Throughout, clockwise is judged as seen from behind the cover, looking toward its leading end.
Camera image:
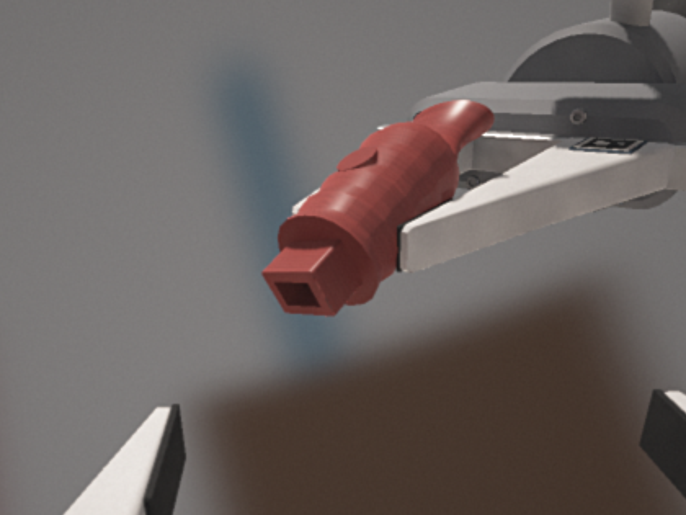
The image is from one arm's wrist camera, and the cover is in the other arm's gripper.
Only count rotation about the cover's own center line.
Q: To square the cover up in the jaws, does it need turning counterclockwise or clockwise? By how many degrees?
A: counterclockwise, 14°
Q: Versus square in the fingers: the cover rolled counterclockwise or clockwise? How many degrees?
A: clockwise, 14°
